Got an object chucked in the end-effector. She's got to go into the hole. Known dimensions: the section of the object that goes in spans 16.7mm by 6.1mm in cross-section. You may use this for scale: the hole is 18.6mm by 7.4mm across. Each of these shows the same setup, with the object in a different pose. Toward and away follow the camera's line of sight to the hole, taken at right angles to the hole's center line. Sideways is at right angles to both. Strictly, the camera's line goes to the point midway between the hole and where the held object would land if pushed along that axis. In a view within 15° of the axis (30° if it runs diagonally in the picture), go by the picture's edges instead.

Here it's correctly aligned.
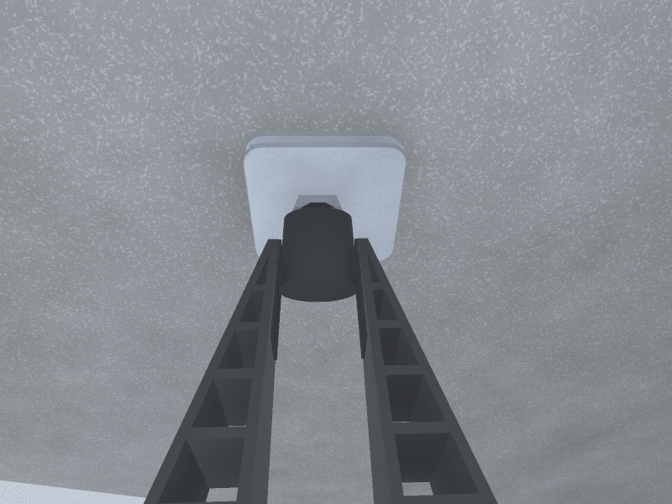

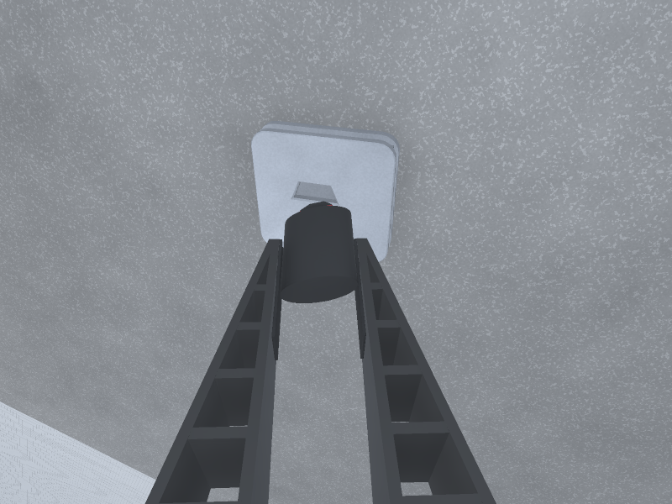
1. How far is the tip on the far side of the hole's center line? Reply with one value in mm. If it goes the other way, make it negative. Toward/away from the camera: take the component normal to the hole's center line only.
-4.7
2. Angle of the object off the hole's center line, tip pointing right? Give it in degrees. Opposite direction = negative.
-18
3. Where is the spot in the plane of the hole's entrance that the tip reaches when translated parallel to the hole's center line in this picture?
(327, 189)

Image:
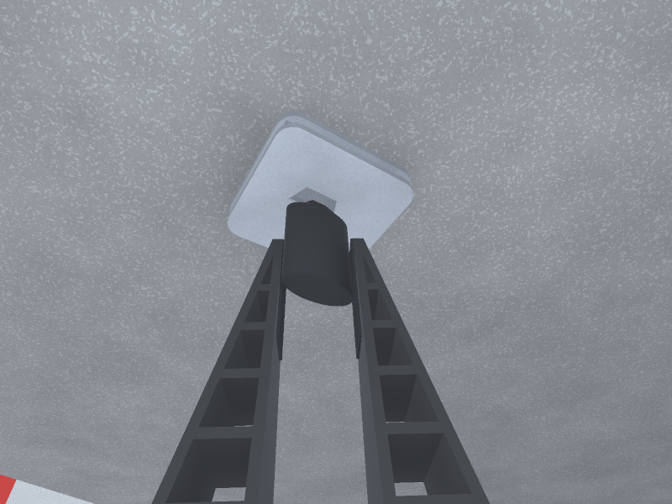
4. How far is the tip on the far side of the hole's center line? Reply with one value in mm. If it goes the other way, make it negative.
-0.3
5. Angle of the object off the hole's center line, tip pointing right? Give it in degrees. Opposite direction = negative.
0
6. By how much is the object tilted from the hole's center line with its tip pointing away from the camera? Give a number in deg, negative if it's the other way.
0
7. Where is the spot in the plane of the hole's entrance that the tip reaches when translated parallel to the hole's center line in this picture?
(317, 202)

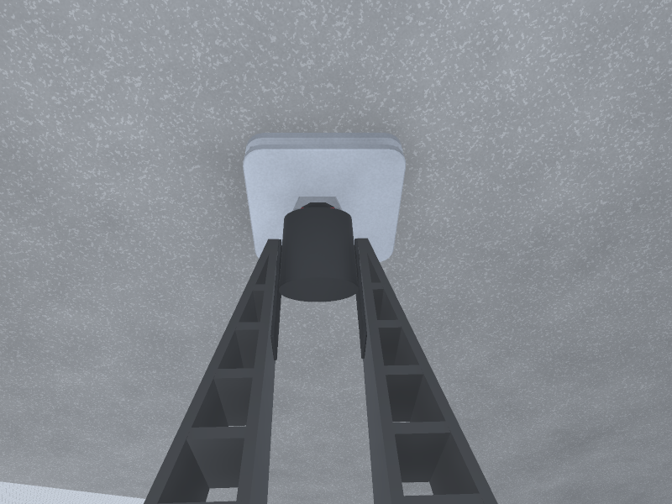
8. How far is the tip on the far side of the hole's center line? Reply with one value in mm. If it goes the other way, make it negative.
-0.3
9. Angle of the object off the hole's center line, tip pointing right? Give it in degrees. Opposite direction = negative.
0
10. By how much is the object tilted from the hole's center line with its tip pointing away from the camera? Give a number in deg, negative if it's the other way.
0
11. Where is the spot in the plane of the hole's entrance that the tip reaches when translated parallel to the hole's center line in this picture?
(317, 205)

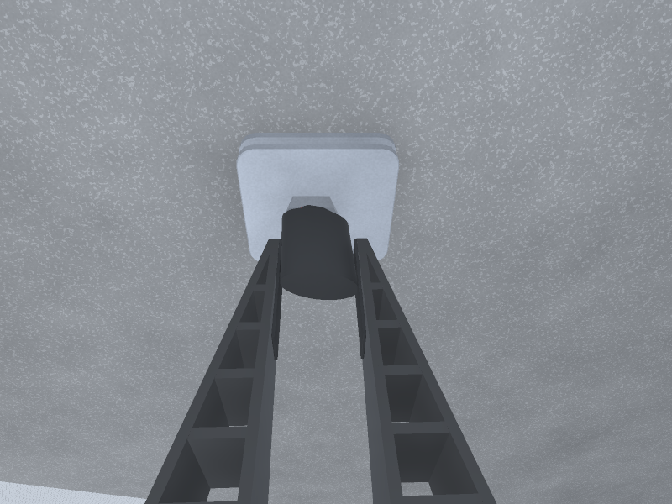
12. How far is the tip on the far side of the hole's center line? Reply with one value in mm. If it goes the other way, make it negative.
1.3
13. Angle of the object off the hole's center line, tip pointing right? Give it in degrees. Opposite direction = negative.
-2
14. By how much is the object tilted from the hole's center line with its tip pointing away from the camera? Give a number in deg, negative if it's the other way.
4
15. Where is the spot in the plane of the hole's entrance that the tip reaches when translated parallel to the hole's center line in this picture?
(314, 208)

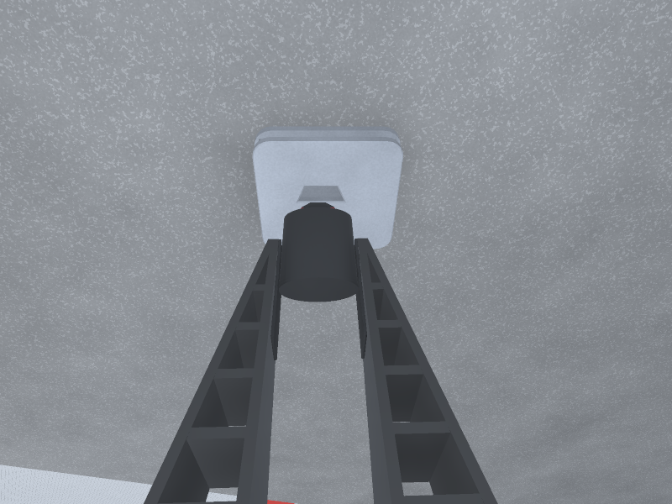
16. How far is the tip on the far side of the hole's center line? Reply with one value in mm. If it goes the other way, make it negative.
-4.8
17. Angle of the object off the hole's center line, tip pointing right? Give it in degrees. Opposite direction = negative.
0
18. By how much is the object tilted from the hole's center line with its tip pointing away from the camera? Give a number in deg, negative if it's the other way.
0
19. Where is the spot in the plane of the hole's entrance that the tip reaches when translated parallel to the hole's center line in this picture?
(317, 184)

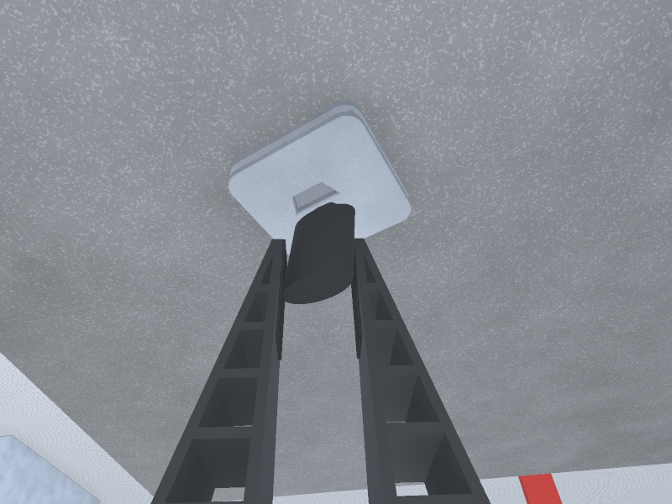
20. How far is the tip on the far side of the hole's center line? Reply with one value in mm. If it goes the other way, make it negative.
-0.7
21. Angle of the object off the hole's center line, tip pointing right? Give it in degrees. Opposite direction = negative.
6
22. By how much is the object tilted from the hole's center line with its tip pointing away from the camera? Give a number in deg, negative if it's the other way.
3
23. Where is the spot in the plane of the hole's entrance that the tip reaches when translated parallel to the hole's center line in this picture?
(325, 195)

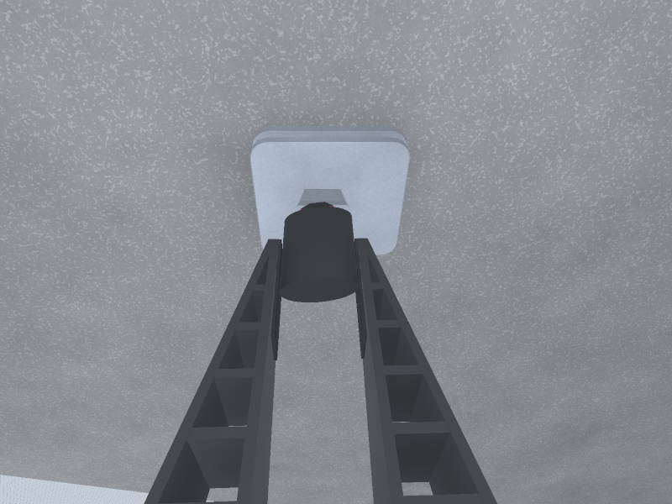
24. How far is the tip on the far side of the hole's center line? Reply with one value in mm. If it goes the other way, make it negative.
-0.1
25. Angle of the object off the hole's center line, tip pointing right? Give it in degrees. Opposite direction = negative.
0
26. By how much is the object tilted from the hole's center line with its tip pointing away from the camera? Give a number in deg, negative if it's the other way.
0
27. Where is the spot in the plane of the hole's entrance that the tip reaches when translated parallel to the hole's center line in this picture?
(317, 198)
